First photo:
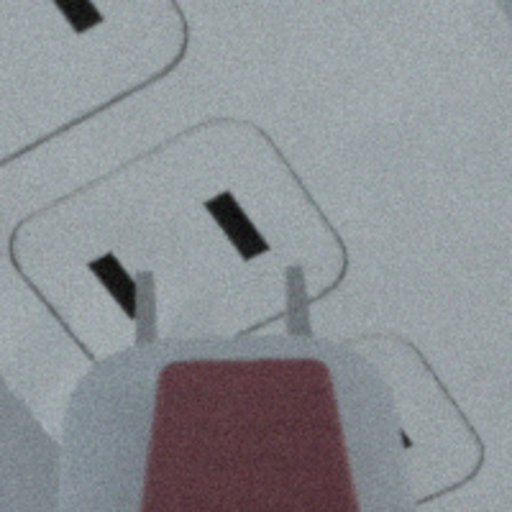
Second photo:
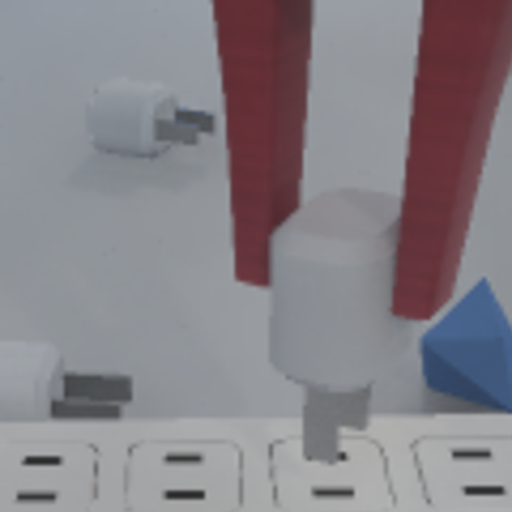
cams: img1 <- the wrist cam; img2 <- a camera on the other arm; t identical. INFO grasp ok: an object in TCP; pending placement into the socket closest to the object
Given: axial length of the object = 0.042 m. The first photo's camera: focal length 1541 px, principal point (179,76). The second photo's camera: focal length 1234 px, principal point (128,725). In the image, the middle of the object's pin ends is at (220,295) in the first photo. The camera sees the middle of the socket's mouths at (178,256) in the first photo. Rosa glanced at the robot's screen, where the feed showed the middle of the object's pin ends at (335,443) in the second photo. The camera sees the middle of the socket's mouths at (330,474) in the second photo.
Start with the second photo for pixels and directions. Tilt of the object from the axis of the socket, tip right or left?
right
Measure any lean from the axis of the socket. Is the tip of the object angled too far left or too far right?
Too far right
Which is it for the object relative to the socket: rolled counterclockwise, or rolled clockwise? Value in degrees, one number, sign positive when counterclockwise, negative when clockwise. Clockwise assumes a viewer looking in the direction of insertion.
-30
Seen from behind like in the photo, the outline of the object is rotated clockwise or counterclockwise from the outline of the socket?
clockwise
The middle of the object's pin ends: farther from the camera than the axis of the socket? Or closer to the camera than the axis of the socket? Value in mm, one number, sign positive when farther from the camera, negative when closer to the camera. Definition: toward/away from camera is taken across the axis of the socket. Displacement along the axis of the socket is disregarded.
-4
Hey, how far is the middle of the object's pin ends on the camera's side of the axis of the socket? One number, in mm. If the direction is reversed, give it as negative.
+4
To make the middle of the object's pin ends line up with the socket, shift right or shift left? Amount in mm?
left, 1 mm
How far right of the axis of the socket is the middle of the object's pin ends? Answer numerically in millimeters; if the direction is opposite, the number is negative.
+1
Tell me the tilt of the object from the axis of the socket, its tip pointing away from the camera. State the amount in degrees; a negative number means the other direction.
+1
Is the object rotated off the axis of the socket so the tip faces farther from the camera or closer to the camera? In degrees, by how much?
farther, 1°
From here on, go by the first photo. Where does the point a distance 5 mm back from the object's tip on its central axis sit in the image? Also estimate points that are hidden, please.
(222,332)
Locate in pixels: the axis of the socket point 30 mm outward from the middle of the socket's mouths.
(172,486)
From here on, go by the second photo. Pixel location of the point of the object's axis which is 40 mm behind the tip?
(347,223)
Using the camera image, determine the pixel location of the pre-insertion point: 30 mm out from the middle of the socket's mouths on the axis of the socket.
(343,322)
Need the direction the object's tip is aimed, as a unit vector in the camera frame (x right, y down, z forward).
[0.07, 0.72, 0.69]
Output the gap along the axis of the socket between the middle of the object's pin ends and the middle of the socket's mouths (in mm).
9 mm
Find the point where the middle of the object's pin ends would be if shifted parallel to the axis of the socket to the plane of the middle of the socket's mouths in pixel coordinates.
(331,486)
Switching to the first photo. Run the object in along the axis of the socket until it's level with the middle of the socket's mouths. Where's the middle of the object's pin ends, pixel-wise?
(219,236)
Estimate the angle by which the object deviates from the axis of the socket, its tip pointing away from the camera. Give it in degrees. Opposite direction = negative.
-1
